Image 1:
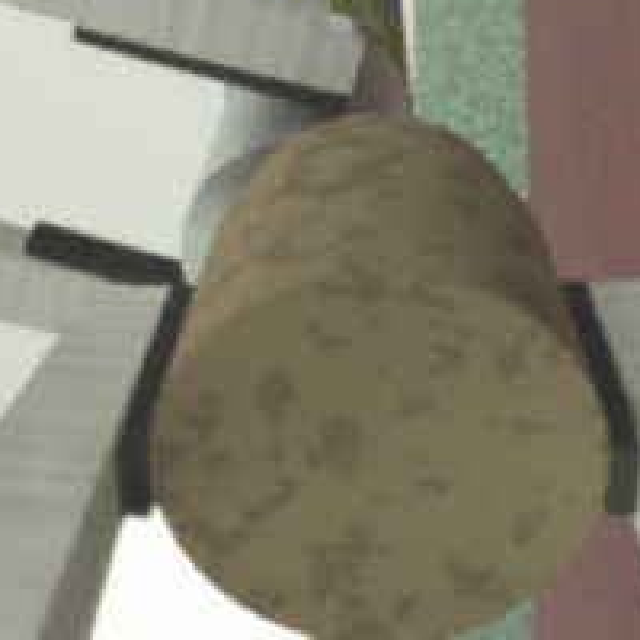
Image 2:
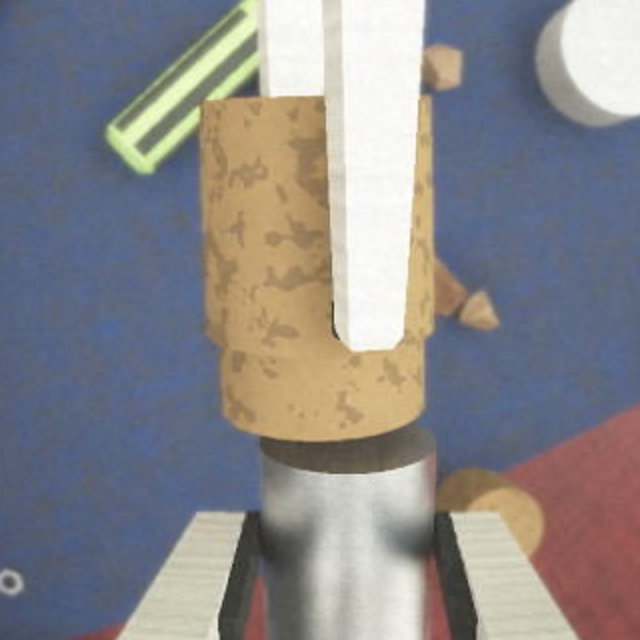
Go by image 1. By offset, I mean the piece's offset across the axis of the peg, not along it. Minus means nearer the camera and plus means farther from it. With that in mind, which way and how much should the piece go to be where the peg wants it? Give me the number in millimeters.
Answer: +2 mm

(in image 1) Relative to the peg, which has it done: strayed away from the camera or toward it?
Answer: toward

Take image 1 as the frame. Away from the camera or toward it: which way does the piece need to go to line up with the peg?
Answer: away

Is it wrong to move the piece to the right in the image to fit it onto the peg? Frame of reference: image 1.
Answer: Yes

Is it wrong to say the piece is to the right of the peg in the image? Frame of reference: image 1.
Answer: No

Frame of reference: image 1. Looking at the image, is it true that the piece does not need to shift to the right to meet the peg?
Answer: Yes
